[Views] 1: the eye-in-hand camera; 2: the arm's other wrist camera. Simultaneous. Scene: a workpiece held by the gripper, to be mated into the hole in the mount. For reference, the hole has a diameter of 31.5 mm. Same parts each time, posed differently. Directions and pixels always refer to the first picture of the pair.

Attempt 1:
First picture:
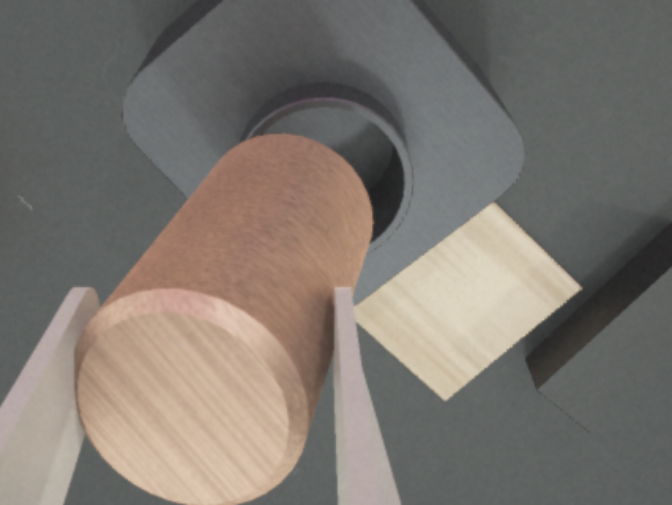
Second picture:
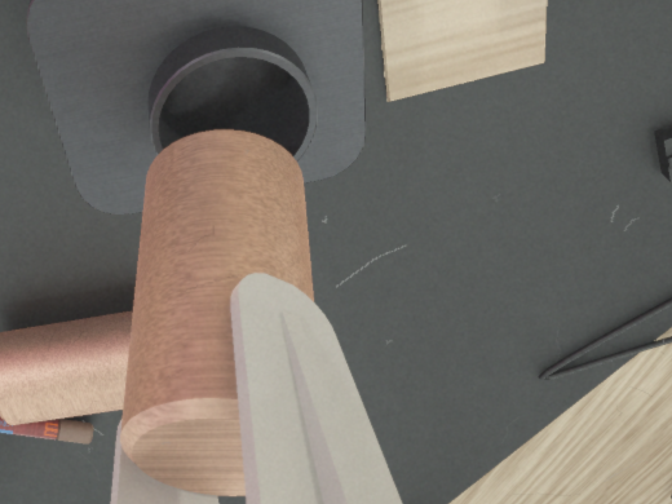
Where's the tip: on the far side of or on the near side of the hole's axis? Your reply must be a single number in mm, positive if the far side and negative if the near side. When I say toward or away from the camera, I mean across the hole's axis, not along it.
+0.1
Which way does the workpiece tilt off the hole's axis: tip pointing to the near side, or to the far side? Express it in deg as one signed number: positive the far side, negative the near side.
+0.2
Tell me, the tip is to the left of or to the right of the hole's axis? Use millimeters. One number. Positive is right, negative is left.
-6.4
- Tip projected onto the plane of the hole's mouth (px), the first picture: [290, 184]

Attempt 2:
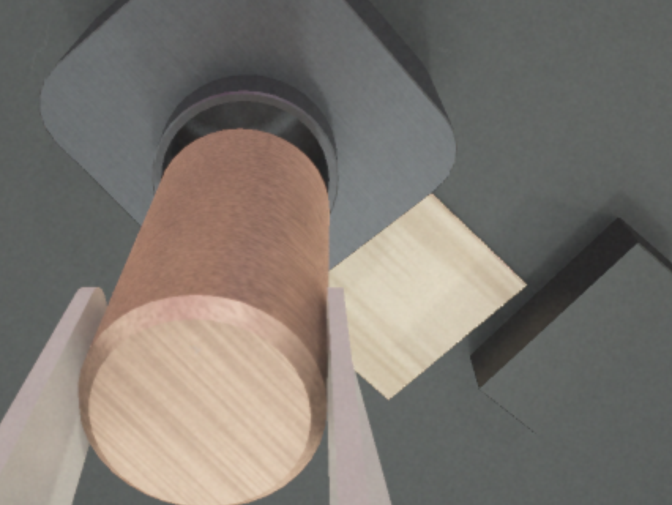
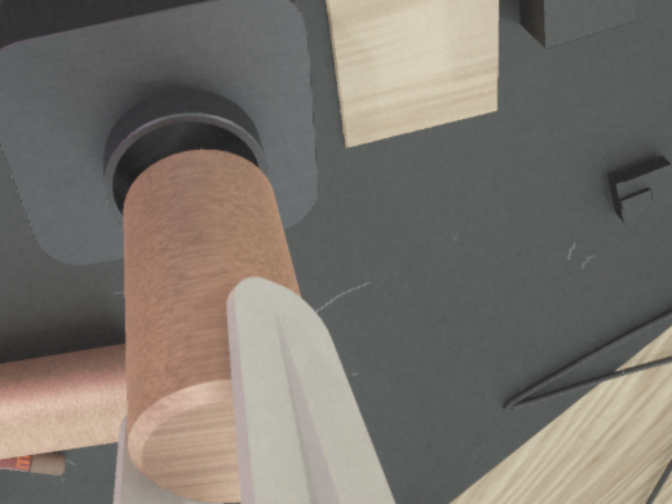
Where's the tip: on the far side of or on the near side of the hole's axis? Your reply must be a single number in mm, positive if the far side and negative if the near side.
+2.3
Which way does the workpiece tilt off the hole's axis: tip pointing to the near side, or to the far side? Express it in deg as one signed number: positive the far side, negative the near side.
-0.6
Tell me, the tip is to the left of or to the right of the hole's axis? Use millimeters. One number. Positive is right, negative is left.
+0.4
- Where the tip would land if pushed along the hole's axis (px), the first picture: [245, 191]
